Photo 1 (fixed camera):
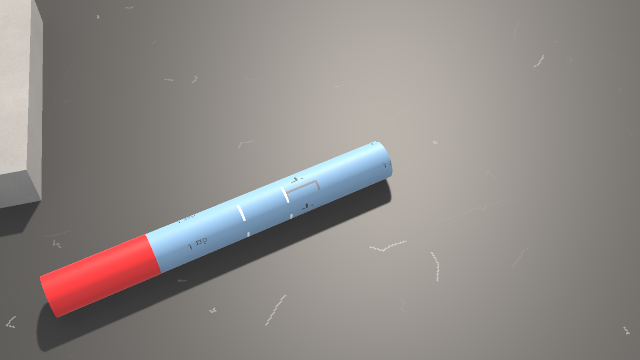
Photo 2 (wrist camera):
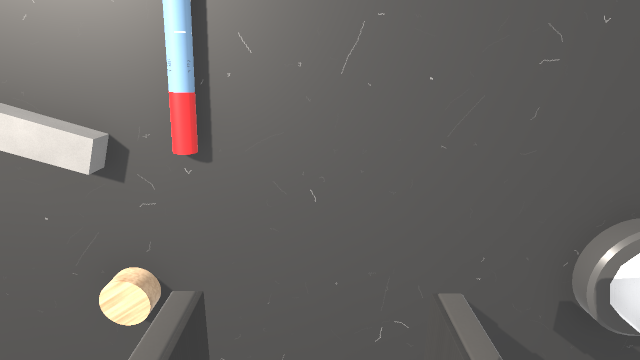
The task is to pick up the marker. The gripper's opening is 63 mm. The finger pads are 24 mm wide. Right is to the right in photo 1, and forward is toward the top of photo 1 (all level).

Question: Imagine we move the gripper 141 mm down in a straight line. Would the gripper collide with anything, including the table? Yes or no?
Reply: No
